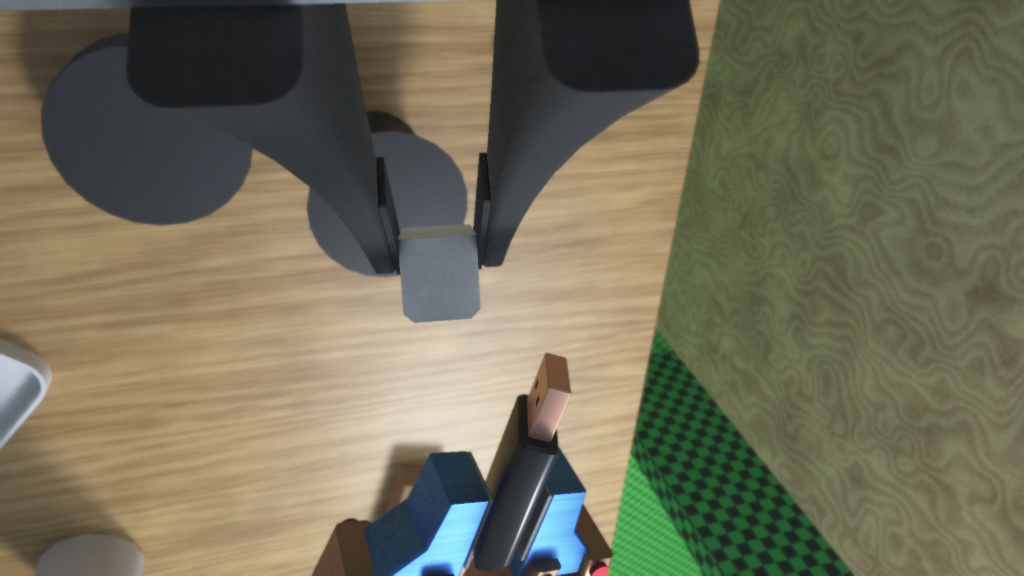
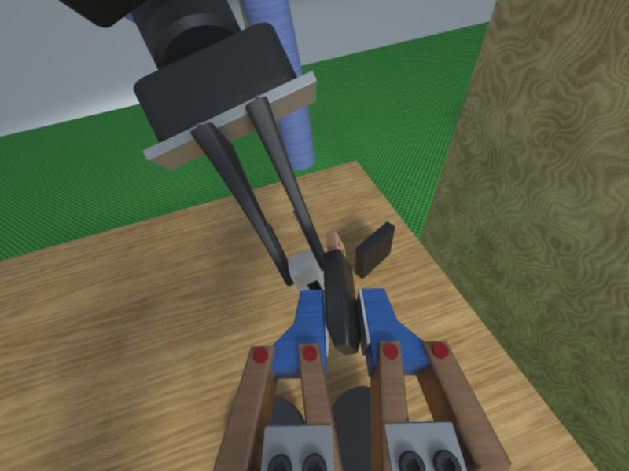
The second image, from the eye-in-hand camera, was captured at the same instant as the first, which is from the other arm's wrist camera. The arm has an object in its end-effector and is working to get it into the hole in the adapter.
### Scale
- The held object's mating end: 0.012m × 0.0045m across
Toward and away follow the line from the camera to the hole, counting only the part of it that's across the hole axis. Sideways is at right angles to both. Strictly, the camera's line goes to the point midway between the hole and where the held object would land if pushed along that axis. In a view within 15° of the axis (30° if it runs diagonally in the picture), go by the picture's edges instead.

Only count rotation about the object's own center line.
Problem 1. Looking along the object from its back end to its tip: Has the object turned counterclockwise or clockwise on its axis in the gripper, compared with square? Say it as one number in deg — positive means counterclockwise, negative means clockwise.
23
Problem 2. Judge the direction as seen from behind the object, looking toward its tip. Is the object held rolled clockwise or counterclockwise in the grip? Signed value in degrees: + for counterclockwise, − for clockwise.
23
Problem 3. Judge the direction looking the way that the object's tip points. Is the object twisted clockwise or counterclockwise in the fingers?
counterclockwise
